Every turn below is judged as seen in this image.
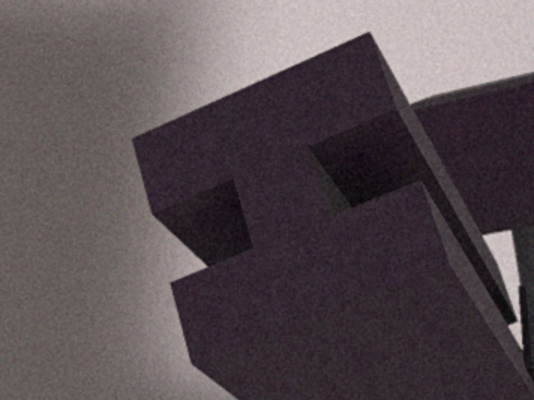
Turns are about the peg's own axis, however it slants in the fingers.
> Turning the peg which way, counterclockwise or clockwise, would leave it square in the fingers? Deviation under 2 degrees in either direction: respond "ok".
clockwise

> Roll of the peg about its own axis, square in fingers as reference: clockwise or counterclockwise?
counterclockwise
